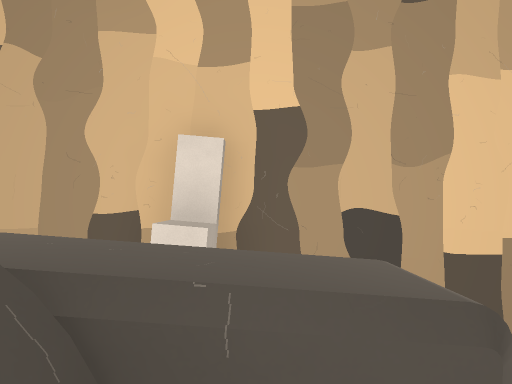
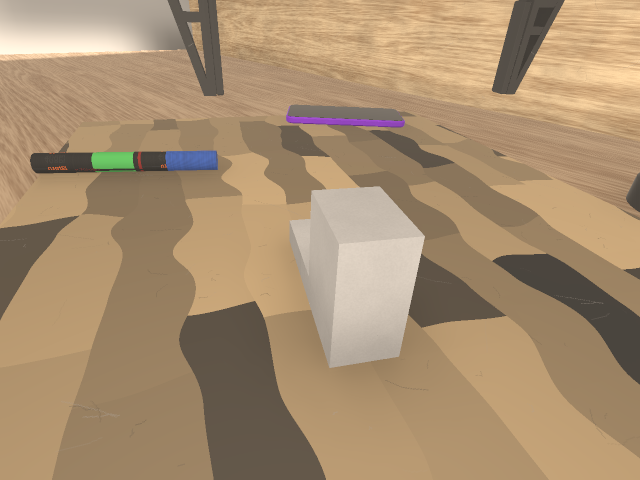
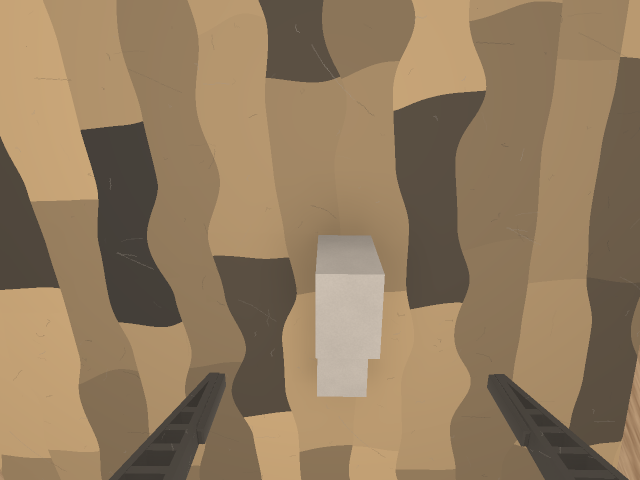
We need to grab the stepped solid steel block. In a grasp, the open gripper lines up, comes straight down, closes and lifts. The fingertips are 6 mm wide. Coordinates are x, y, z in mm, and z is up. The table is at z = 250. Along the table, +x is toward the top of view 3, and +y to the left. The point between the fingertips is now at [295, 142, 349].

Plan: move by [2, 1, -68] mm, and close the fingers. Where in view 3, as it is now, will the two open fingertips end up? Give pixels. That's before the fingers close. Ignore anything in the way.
[255, 292] and [436, 293]

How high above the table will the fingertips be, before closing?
31 mm

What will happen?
It's held firmly, and lifts cleanly.
